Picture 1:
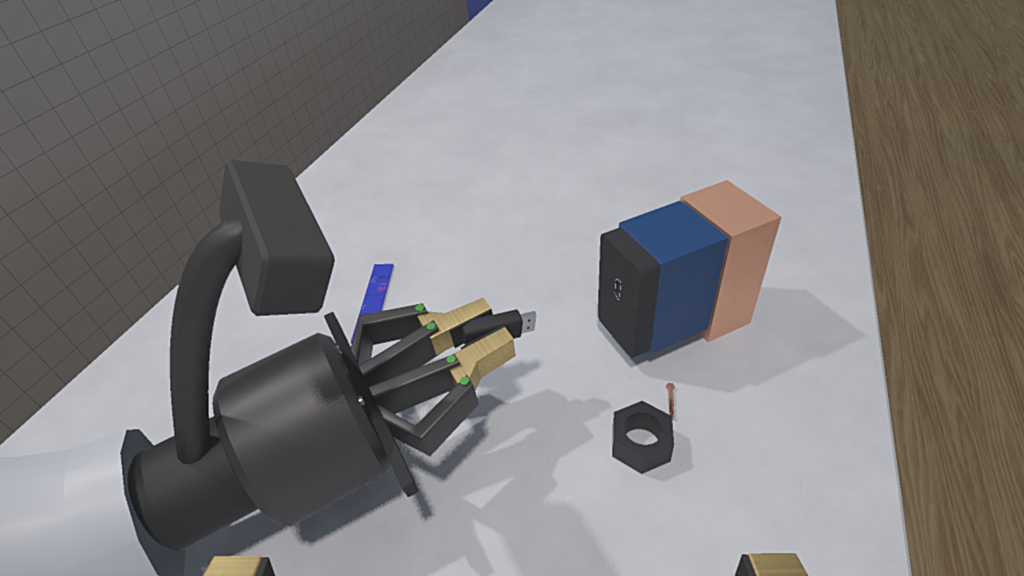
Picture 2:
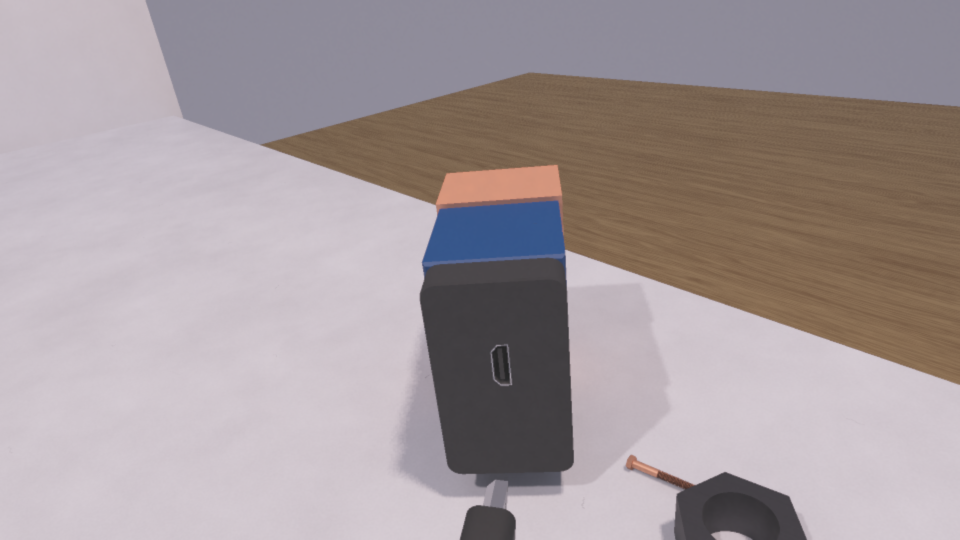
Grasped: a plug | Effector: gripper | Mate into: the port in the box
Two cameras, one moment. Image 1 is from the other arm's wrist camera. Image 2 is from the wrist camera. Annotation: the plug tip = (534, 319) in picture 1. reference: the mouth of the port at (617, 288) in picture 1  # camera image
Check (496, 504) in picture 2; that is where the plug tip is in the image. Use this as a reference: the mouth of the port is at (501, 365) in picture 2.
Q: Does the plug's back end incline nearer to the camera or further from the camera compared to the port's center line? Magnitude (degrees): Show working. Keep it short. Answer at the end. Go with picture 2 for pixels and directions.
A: If it were straight, the plug would be seen about 48° from end-on
It's seen about 43° from end-on
Its back end leans 48 - 43 = 5° nearer to the camera, so its tip points further from the camera
Answer: 5° nearer
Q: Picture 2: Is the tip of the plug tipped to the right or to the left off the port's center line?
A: Right
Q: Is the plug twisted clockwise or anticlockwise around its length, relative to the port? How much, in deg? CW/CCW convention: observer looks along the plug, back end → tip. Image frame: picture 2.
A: 6° clockwise
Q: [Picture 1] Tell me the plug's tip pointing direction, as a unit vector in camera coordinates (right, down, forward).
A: [0.94, -0.21, 0.27]
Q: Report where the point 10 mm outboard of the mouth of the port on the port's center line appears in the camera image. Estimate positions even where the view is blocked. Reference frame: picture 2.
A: (499, 386)
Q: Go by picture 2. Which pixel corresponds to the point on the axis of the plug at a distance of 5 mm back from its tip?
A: (493, 522)
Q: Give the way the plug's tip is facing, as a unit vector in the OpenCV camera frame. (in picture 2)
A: [0.17, -0.37, 0.91]
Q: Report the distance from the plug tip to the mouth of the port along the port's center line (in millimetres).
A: 55.6
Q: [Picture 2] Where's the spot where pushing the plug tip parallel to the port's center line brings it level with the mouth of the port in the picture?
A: (504, 355)
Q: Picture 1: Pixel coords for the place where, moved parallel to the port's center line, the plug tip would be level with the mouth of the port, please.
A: (619, 285)
